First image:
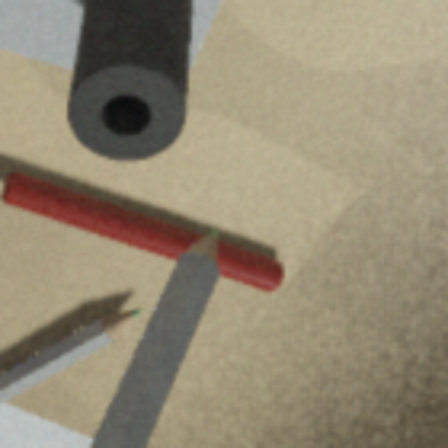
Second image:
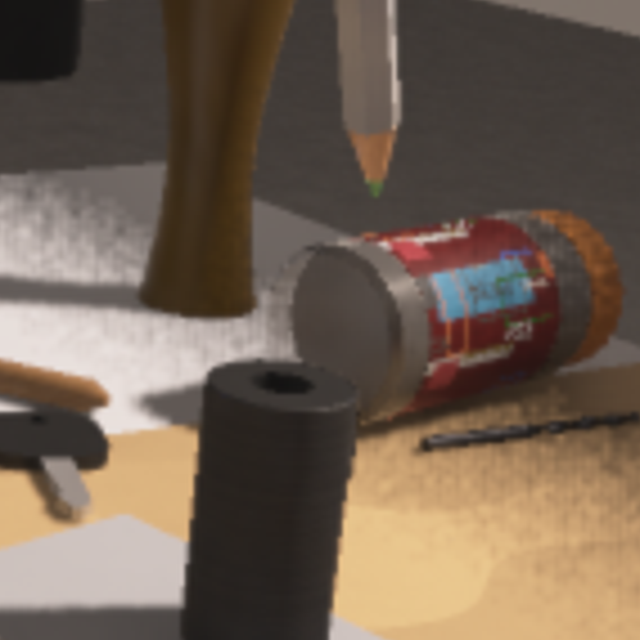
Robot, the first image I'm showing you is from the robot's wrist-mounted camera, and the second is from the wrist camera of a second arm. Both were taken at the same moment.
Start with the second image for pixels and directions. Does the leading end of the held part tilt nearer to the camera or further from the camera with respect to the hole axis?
Further
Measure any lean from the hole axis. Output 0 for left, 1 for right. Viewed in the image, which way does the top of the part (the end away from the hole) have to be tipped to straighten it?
1
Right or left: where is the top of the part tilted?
left
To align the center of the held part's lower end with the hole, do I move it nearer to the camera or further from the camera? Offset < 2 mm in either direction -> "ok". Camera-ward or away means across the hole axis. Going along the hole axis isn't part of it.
Nearer
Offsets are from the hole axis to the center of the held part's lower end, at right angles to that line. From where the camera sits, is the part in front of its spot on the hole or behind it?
behind
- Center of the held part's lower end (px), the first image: (214, 230)
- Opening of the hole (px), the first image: (126, 115)
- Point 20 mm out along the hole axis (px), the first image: (118, 180)
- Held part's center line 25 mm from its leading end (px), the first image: (176, 315)
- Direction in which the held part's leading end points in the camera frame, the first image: [0.39, -0.68, 0.62]
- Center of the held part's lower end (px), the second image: (376, 196)
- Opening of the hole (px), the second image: (281, 383)
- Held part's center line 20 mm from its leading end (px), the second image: (369, 79)
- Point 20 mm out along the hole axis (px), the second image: (295, 260)
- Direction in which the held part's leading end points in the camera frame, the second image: [0.10, 0.90, 0.43]
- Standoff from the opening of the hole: 27.8 mm
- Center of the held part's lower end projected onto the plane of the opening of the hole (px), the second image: (356, 361)
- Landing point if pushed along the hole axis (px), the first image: (218, 137)
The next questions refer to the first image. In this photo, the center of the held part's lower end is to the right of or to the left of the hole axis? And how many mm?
18.6 mm right
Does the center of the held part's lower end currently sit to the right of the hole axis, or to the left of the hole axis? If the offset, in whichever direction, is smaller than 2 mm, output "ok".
Right
